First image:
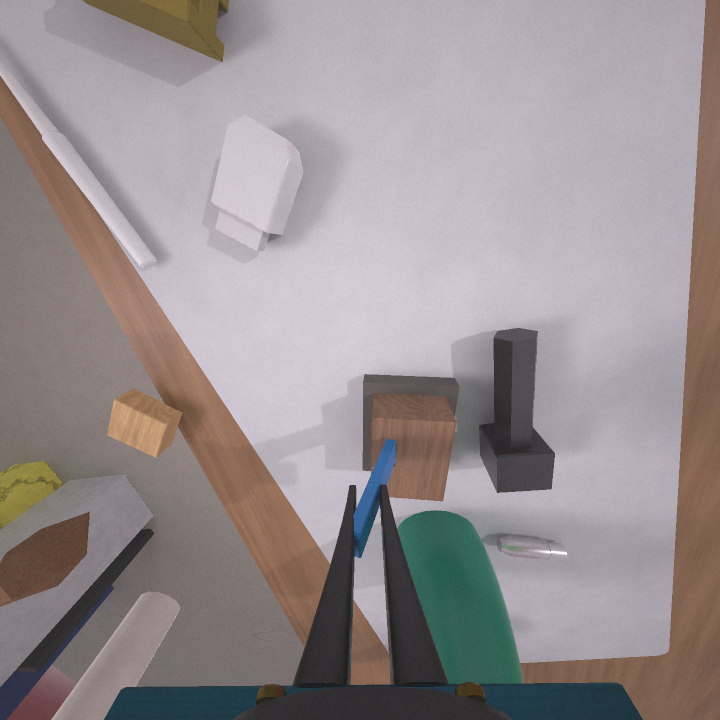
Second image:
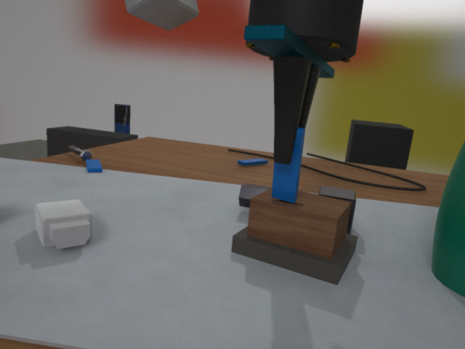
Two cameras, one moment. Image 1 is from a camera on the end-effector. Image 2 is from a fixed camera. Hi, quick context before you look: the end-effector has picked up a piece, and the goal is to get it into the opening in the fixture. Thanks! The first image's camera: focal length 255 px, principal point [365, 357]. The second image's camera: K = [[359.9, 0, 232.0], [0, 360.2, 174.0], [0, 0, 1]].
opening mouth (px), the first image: [390, 455]
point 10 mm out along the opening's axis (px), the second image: [292, 186]
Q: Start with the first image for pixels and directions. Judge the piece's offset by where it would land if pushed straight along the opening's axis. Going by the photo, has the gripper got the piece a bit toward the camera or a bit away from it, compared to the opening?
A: A bit toward the camera, 4.7 mm.
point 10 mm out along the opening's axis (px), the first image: [390, 470]
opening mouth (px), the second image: [290, 202]
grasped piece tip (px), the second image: [283, 199]
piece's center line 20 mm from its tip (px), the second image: [286, 170]
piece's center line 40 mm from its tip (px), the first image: [361, 525]
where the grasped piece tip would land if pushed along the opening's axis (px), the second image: [283, 200]
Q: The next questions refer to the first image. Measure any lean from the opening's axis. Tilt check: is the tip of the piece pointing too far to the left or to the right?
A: right
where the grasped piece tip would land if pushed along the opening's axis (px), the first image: [391, 447]
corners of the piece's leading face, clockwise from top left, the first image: [388, 438], [394, 440], [394, 459], [388, 458]
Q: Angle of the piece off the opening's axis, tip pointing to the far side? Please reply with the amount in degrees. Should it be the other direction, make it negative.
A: -3.6
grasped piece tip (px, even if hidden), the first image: [391, 449]
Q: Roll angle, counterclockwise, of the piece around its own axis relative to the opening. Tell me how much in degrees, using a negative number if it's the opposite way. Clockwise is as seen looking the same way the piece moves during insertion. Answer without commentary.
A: 1.2
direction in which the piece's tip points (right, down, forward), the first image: [0.37, -0.42, 0.83]
